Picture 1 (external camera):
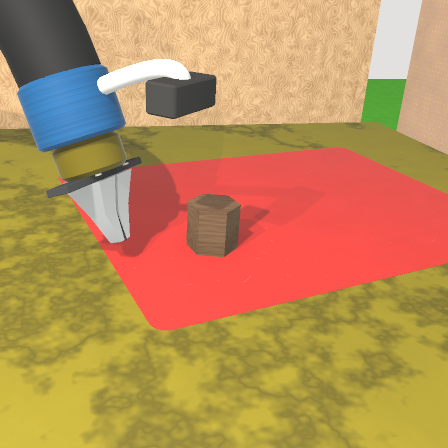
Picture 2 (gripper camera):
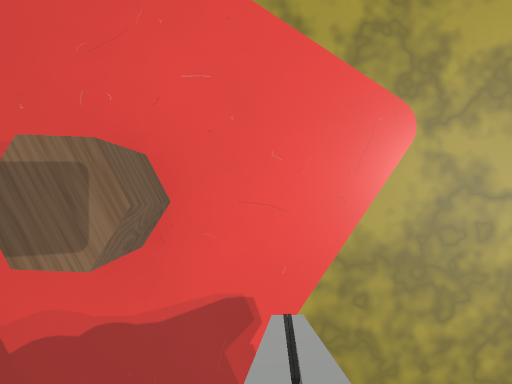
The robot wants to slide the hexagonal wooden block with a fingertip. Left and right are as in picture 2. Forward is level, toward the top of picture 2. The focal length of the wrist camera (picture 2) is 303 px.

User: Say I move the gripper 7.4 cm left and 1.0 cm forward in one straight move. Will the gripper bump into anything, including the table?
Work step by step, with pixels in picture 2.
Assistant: Path of the gripper's tip: [286, 325] to [93, 300]
Height above the table: 2.1 cm to 2.1 cm
Nothing is in the way.
Answer: No

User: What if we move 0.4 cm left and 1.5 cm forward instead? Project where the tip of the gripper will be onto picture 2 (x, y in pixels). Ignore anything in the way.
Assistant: [276, 286]

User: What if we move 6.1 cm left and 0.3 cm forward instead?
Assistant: [128, 317]
